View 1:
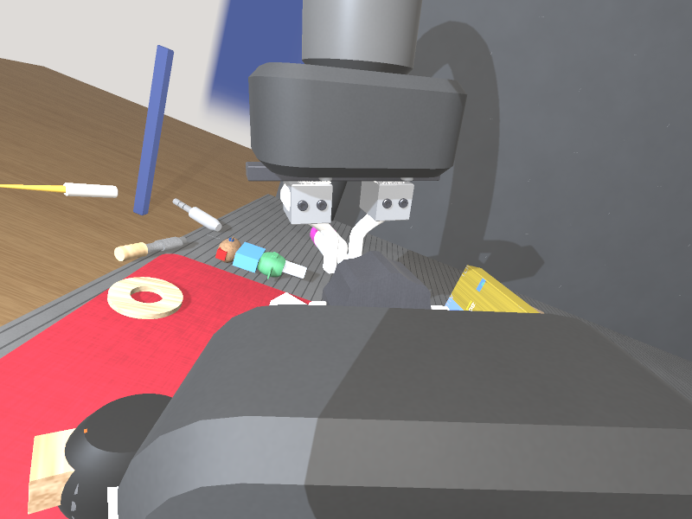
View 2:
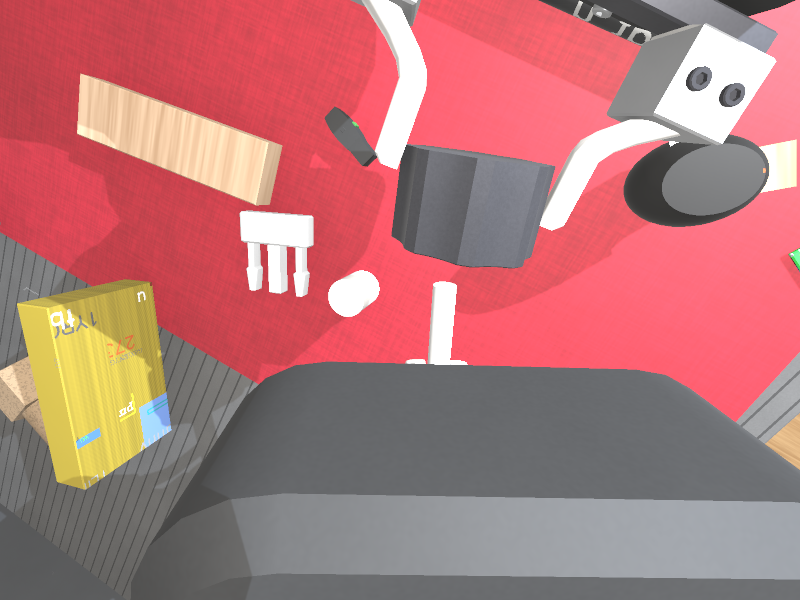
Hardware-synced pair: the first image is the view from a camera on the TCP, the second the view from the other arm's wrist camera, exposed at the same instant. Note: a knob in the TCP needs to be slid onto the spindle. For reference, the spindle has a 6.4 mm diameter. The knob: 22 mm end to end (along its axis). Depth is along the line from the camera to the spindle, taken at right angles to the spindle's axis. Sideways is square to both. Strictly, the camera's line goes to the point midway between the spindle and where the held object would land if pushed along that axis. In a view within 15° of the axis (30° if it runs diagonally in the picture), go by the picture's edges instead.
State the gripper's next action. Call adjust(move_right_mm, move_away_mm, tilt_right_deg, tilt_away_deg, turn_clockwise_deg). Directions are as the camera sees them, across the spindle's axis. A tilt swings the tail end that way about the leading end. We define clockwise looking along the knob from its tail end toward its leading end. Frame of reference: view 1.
adjust(1.4, 2.9, 3, 5, 0)
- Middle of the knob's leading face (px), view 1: (366, 293)
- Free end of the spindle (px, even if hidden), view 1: (363, 283)
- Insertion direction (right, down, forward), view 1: [-0.32, -0.38, 0.87]
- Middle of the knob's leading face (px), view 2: (460, 245)
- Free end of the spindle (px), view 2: (444, 285)
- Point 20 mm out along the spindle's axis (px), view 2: (451, 210)
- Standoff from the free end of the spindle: 11.3 mm
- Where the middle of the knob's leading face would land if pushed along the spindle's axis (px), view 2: (456, 287)
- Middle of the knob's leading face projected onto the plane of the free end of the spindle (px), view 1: (356, 281)

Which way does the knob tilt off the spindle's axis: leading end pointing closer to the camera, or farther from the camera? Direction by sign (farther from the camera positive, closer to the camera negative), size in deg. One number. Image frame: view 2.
+1
